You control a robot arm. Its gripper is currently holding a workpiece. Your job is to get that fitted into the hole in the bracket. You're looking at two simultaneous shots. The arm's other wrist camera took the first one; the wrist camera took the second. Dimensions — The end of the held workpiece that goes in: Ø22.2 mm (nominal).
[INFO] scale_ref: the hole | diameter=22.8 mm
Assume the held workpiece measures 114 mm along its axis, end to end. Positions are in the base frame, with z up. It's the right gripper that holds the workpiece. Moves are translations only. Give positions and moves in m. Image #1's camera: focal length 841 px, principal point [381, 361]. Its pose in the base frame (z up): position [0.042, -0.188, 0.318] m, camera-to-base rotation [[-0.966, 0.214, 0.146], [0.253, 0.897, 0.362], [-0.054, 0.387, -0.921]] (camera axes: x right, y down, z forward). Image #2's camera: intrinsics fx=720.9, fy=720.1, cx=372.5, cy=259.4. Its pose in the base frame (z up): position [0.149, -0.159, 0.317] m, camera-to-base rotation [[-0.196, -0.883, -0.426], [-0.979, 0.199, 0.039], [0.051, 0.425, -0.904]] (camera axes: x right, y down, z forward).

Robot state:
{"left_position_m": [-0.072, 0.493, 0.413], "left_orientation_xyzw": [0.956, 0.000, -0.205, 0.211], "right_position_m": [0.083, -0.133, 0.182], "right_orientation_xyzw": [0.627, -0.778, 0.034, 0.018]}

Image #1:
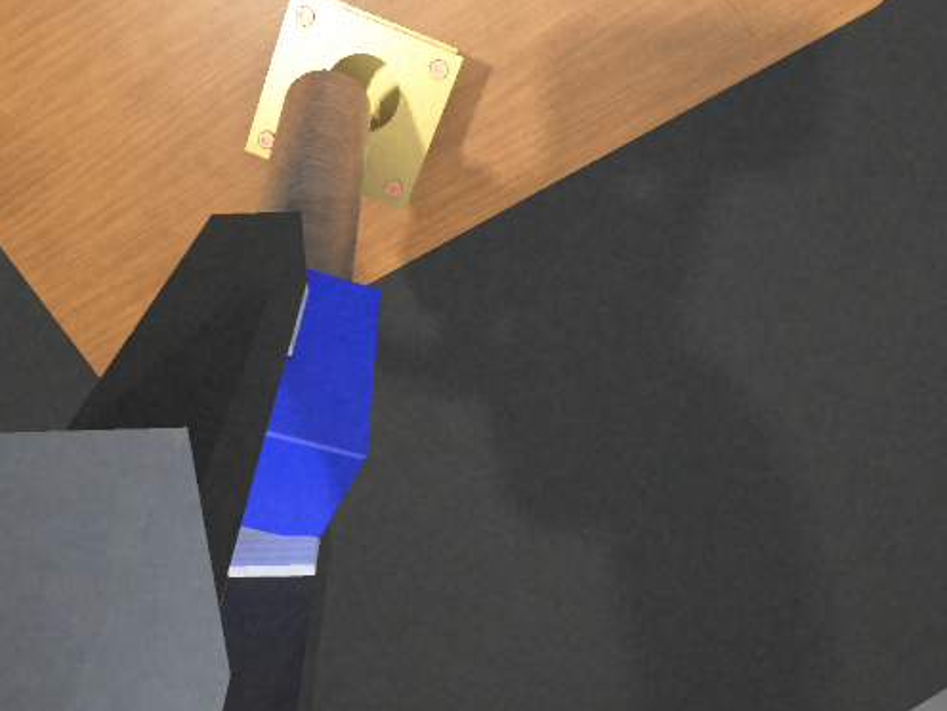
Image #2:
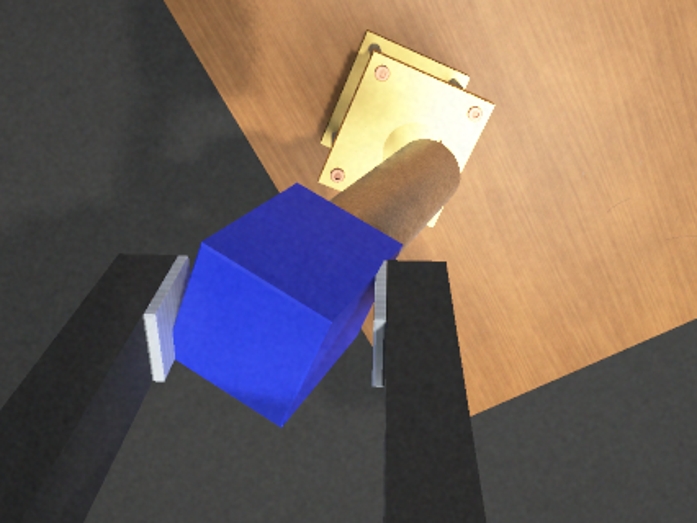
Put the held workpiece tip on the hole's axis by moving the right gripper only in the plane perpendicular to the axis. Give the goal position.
[0.078, -0.132, 0.182]
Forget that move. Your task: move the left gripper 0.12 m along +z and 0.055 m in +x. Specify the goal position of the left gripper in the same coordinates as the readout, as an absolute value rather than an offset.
[-0.017, 0.493, 0.533]
